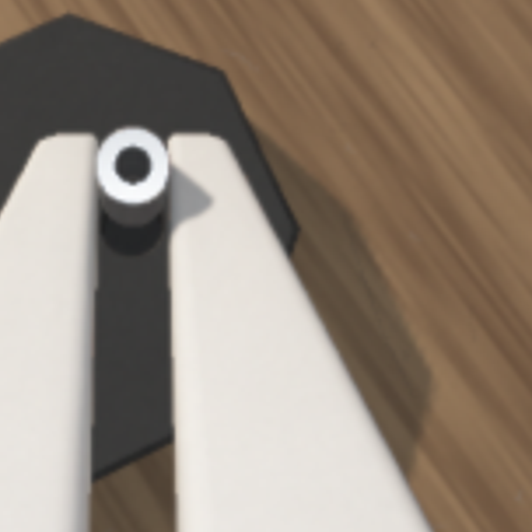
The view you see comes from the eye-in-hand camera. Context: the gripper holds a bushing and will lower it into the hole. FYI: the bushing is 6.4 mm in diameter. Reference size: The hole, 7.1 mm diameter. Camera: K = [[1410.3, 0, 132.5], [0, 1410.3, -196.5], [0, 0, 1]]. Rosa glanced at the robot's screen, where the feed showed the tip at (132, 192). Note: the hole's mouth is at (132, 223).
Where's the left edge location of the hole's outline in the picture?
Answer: (102, 223)
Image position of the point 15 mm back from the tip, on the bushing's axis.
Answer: (133, 171)
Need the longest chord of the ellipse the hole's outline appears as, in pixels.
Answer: 63 px
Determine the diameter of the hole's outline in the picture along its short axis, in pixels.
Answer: 60 px
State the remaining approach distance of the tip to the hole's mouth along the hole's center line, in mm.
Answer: Hard to tell from nearly end-on: probably 25 to 43 mm. A look from the side would settle it.
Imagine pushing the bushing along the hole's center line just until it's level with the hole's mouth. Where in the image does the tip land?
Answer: (132, 222)
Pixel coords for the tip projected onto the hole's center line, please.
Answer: (132, 193)
